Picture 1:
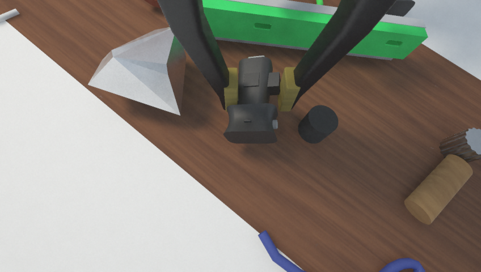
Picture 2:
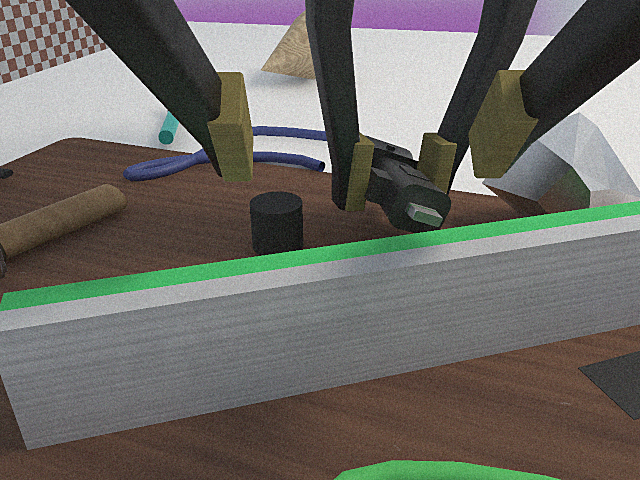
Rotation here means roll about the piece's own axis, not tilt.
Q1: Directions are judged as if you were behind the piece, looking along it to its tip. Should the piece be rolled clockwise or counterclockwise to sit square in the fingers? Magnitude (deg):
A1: clockwise, 16°
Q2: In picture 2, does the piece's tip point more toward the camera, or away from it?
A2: toward
